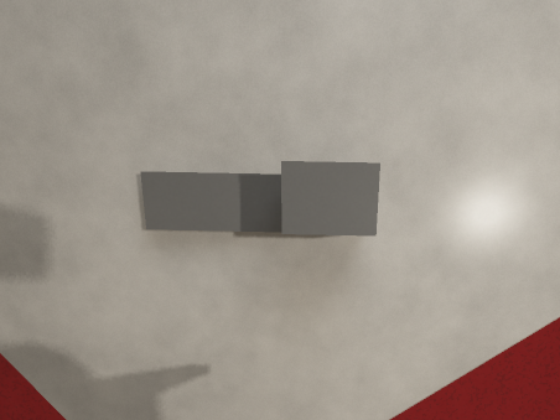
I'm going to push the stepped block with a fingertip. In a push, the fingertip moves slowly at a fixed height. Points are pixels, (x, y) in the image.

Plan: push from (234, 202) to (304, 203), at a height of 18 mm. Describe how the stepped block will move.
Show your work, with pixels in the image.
In the image, it goes mostly right.
The center of mass is at (297, 203).
The push's line passes through the center of mass.
Pushing right, through the center of mass, slides it with almost no turn.
Answer: It slides along with almost no turn.
